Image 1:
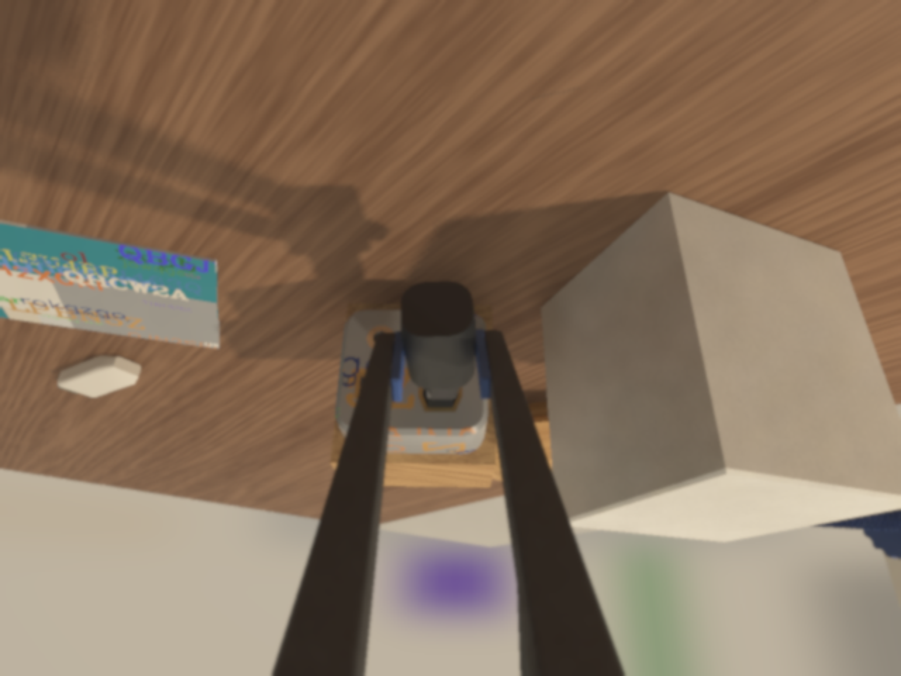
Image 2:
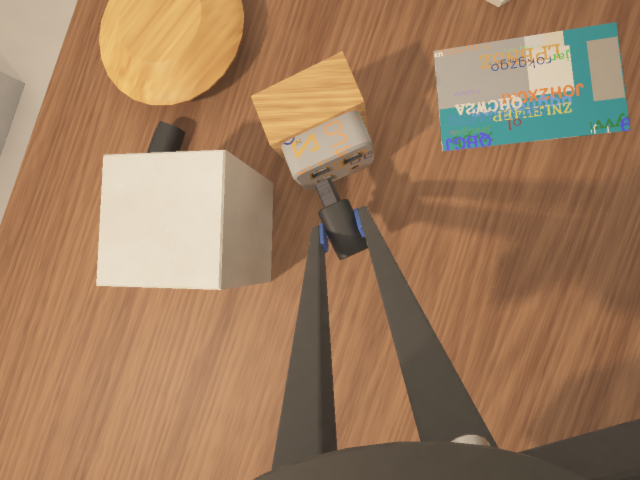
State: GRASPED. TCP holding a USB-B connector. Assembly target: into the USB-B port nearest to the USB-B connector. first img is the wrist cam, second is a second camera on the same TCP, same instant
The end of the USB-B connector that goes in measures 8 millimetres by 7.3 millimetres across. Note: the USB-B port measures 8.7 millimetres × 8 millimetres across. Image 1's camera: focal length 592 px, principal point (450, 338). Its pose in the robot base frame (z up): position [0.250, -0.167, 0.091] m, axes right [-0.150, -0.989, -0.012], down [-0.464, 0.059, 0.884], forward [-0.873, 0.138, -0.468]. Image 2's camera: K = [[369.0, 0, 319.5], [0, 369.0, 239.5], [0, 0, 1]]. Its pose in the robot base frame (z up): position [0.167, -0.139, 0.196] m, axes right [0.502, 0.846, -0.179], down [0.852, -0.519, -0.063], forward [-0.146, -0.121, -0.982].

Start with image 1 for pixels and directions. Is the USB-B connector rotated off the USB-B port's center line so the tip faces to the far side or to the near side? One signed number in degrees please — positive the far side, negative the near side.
-1
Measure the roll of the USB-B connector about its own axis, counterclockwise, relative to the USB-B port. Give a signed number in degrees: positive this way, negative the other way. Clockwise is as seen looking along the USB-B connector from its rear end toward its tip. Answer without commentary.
2
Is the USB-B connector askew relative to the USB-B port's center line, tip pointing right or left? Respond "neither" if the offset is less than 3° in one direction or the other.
neither
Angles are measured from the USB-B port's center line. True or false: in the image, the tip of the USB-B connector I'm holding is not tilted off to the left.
True
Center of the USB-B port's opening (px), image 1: (440, 392)
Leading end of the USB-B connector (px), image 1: (443, 385)
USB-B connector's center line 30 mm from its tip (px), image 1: (437, 322)
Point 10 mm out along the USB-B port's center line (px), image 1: (439, 375)
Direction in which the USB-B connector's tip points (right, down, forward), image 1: [0.02, 0.48, 0.88]
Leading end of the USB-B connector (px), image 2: (322, 182)
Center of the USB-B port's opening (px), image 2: (320, 172)
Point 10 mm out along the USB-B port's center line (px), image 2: (328, 192)
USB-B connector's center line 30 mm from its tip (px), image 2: (349, 243)
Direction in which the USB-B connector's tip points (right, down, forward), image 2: [-0.40, -0.91, 0.11]
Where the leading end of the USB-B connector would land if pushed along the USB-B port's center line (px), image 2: (318, 173)
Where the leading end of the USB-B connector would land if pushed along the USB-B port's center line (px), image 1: (443, 392)
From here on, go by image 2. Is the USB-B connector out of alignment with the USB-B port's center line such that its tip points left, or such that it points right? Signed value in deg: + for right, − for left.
-2
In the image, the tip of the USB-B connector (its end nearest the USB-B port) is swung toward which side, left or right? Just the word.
left
